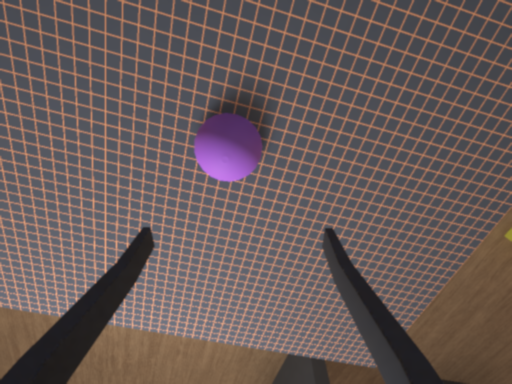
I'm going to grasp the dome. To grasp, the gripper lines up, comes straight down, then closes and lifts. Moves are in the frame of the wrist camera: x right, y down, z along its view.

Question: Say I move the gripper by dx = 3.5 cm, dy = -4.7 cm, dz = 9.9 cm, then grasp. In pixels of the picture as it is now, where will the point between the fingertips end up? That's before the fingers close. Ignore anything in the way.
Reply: (281, 171)

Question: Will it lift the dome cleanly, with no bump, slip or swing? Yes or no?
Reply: No

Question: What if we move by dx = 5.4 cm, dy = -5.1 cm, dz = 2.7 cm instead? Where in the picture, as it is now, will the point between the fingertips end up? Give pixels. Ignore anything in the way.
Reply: (318, 157)

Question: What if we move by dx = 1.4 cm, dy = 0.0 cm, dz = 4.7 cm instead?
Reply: (260, 227)
